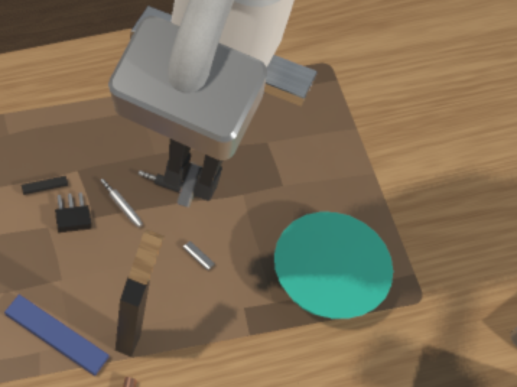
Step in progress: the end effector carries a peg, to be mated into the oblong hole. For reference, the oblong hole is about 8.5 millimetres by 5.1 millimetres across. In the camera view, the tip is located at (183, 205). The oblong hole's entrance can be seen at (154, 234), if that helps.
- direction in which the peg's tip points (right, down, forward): [-0.26, 0.89, 0.38]
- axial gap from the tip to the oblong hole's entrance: 20 mm
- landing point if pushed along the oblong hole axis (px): (171, 236)
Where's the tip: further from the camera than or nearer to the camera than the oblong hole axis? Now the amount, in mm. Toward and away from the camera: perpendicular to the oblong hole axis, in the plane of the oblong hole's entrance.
Can't tell exactly from this view: somewhere between 4 mm further and 15 mm further. A closer look or another angle would help.
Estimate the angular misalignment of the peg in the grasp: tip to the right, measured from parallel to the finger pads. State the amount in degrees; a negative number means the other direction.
+3
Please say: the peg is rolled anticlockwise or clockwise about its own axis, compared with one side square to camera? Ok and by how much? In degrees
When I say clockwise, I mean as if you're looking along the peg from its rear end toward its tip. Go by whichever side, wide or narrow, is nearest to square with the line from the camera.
Unclear from this view: probably between 32° clockwise and 15° anticlockwise. I'd look again from closer, or from another side.
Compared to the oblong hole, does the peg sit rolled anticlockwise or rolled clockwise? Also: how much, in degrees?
Unclear from this view: somewhere between 17° clockwise and 30° anticlockwise. A closer look or another angle would help.
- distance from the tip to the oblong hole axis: 12 mm
